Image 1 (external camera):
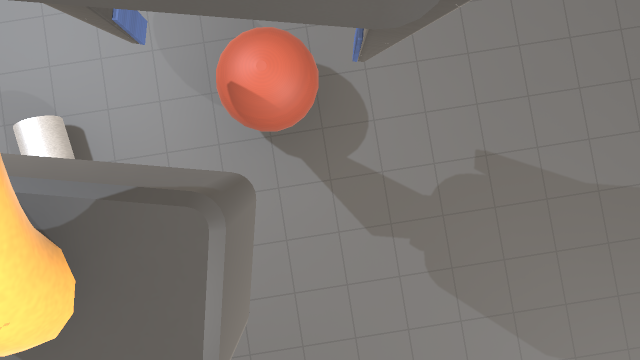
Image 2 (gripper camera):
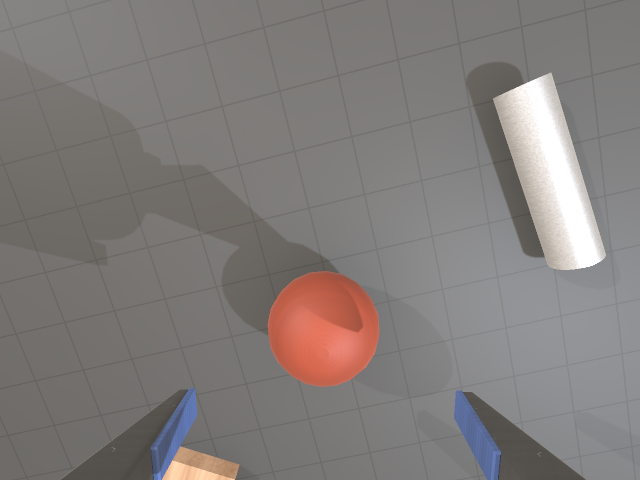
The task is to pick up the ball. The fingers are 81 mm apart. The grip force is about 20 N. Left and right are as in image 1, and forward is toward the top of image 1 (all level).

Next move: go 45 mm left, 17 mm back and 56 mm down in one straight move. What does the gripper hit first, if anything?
The ball
